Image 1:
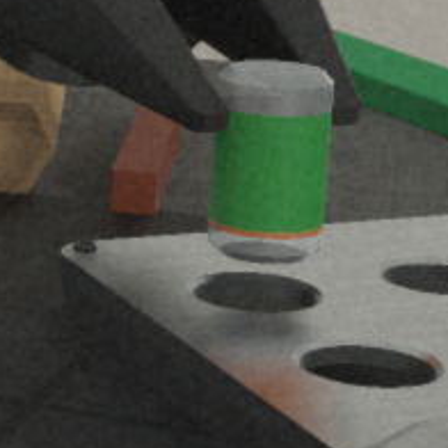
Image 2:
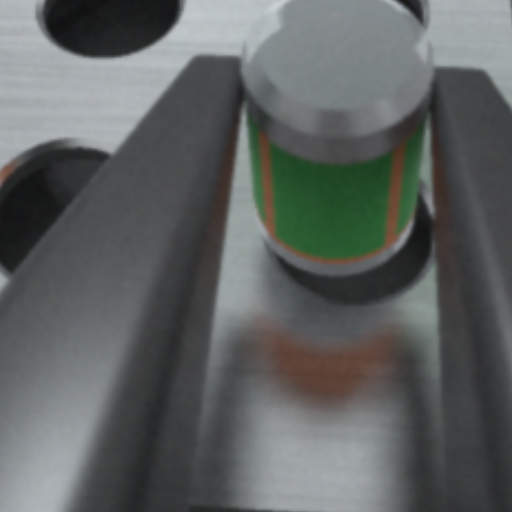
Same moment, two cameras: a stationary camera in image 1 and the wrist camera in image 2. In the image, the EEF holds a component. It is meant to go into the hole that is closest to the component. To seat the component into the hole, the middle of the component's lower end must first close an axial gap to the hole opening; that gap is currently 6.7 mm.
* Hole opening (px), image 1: [255, 291]
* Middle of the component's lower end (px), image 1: [263, 252]
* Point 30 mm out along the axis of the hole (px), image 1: [265, 134]
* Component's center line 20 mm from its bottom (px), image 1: [270, 148]
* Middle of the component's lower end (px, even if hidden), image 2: [334, 210]
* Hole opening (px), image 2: [351, 222]
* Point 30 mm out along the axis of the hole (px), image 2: [361, 89]
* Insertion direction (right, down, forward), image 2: [0.03, 0.67, 0.74]
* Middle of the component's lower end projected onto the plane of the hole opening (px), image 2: [332, 236]
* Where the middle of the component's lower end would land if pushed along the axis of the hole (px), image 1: [261, 286]
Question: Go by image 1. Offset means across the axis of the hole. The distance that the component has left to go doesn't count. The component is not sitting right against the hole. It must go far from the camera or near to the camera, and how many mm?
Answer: Near to the camera, by 3.2 mm.
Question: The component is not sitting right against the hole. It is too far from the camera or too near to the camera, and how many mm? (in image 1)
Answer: Too far from the camera, by 3.2 mm.
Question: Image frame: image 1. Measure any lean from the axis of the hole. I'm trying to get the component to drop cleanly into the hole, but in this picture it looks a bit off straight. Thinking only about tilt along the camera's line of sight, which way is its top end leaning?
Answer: Away from the camera
